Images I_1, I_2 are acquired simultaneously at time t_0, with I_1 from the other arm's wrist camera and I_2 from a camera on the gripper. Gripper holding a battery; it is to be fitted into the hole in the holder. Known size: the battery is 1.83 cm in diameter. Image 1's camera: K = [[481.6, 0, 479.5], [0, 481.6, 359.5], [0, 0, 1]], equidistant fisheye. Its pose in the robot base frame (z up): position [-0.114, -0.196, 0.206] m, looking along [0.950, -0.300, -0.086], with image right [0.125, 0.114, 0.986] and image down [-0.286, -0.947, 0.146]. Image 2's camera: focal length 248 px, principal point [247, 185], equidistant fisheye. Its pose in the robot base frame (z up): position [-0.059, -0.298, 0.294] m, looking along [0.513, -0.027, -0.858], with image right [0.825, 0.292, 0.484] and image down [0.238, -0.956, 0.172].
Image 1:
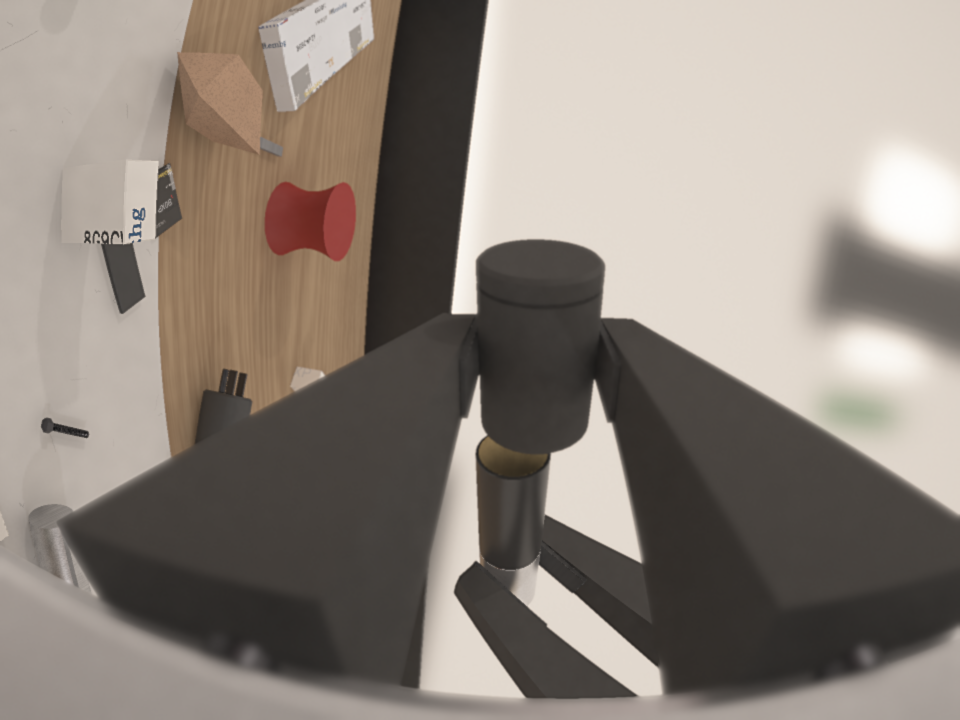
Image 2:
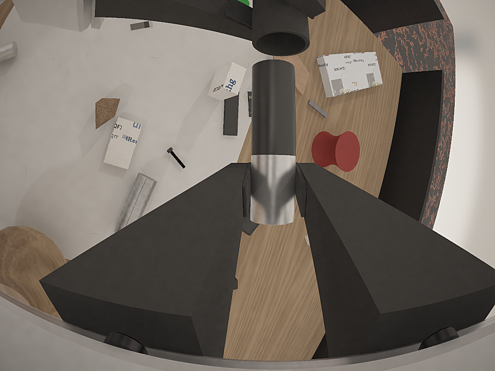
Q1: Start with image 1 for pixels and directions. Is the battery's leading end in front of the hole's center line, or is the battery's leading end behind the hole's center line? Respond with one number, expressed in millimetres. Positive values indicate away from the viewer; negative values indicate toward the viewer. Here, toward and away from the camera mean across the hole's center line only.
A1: -0.5
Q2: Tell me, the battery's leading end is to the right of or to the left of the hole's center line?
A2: Left
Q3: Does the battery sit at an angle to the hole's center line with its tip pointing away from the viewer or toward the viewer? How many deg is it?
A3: 1° toward
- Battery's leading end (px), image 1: [513, 451]
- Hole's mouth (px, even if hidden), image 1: [534, 419]
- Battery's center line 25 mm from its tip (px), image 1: [511, 517]
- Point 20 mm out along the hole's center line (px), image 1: [531, 480]
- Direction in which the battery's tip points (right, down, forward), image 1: [-0.02, -0.85, -0.53]
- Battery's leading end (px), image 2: [273, 67]
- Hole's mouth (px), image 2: [281, 44]
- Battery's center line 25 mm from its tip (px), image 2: [273, 123]
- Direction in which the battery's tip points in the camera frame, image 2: [0.01, -1.00, -0.08]
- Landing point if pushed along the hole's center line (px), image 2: [273, 48]
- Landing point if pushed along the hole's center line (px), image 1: [513, 419]
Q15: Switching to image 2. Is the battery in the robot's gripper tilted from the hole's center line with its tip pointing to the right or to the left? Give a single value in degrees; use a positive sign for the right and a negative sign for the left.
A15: 0
